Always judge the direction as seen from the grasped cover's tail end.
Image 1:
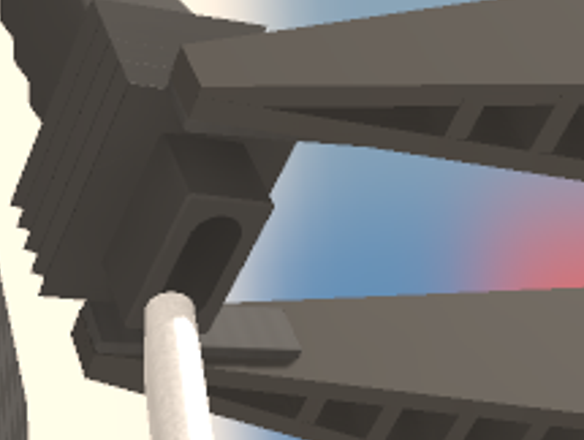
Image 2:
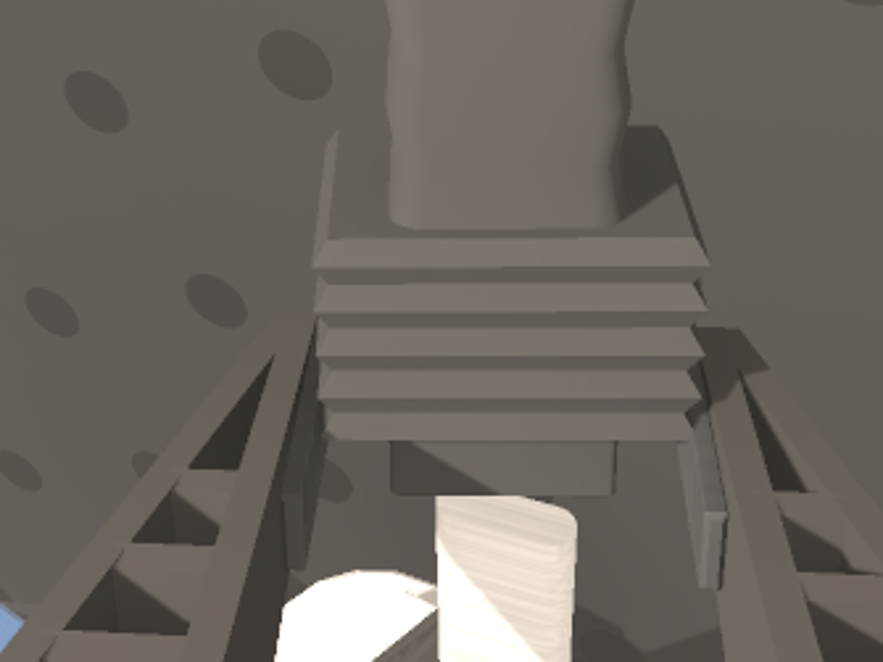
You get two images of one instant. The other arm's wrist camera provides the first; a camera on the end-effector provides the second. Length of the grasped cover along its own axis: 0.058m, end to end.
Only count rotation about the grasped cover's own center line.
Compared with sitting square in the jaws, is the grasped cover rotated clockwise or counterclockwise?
Counterclockwise

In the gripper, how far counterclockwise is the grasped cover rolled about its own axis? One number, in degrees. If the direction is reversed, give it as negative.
3
